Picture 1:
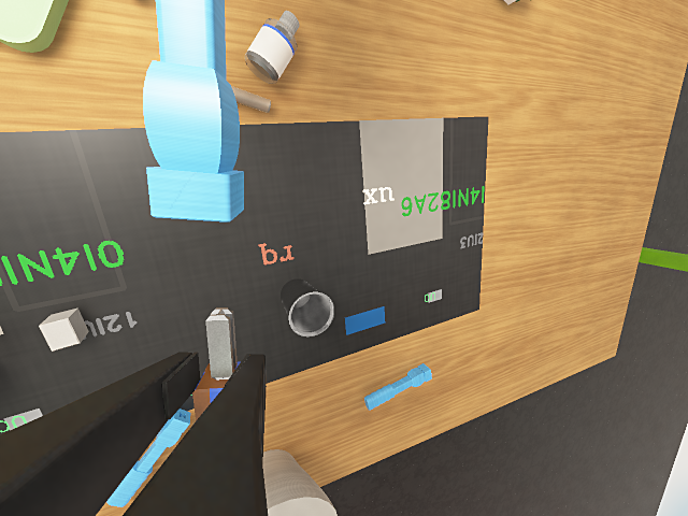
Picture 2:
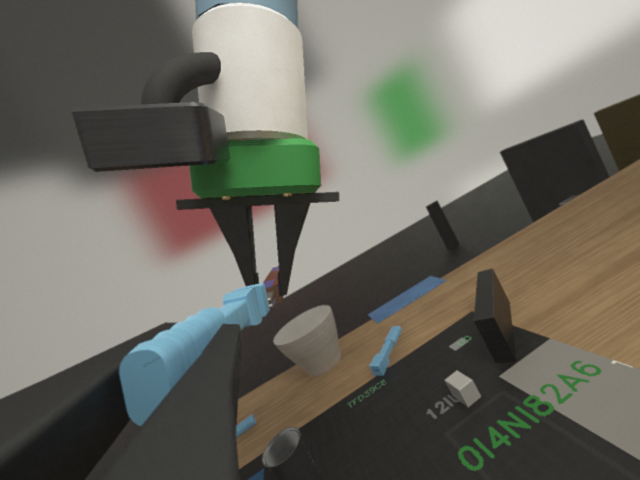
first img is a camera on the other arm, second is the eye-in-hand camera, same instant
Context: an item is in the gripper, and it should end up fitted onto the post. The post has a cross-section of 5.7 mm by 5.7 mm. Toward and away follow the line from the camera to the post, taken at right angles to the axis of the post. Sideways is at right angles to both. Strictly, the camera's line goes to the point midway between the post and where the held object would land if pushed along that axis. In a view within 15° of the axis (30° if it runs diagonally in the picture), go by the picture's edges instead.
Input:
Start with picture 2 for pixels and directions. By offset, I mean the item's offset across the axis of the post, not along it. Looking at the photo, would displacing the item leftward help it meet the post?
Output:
No

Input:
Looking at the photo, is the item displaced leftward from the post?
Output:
Yes

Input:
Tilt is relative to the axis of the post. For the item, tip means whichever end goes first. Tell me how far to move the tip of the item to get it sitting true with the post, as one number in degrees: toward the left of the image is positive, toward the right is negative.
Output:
5.6°

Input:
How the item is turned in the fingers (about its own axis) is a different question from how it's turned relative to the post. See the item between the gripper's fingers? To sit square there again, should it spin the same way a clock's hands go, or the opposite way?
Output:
It should spin the same way as a clock's hands, by 13.6°.

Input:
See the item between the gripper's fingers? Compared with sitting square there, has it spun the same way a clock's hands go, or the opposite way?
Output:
It has spun the opposite way to a clock's hands, by 13.6°.

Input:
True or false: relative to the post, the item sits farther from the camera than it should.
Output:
False
